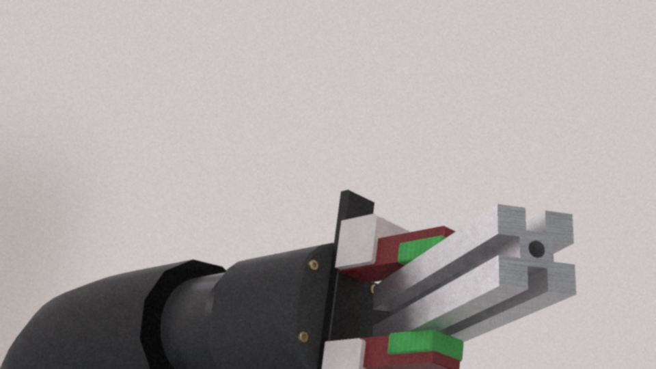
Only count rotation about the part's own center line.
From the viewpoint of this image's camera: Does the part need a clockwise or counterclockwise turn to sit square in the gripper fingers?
clockwise
